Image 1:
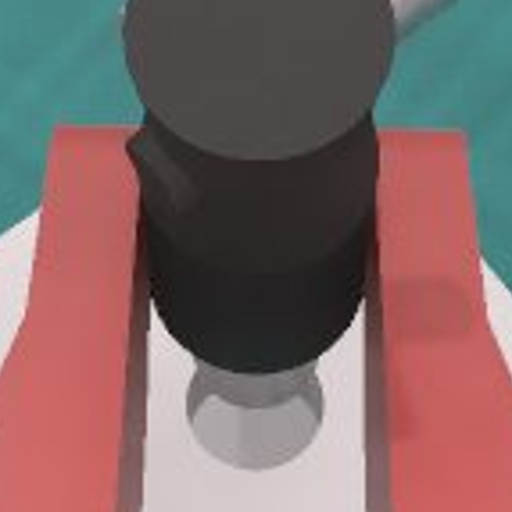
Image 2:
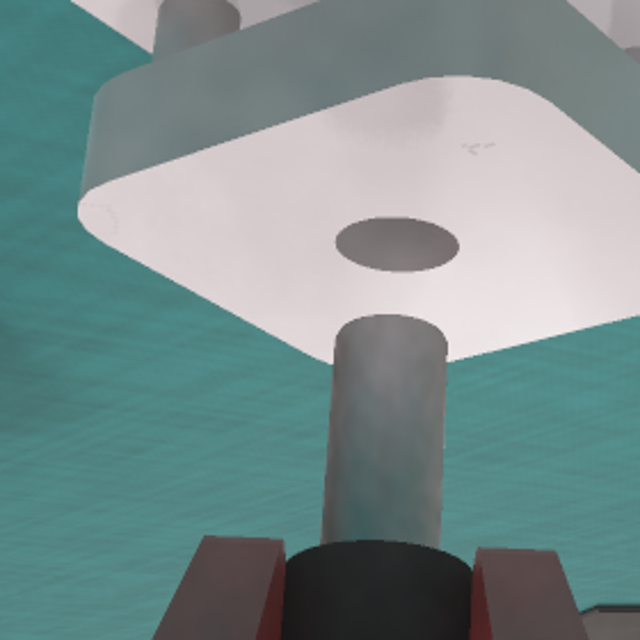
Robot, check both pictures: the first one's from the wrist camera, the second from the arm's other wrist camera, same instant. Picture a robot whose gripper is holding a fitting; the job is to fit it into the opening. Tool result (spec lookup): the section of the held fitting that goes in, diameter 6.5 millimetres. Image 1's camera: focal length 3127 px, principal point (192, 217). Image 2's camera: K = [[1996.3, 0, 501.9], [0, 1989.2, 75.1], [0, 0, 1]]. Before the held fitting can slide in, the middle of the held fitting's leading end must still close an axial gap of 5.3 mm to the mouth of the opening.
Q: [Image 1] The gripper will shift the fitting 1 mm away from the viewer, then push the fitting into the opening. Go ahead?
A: Not yet. That move goes the wrong way. Tilt the fitting's tail end 3° away from the viewer, pivoting on its tip. Shift the fitting 1 mm toward the viewer. Then slide it straight in.
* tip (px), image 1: (256, 349)
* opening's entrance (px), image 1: (254, 404)
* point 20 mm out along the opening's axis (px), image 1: (255, 278)
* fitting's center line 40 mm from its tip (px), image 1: (258, 73)
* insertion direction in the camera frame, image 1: [0.02, 0.35, 0.94]
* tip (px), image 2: (391, 338)
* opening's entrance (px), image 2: (397, 245)
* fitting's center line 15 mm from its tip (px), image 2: (377, 593)
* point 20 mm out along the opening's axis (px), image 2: (379, 584)
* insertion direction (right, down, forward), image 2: [0.02, -0.85, 0.52]
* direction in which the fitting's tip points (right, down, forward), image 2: [0.02, -0.83, 0.56]
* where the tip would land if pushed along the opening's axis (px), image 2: (396, 255)
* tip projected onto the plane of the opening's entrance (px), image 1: (255, 380)
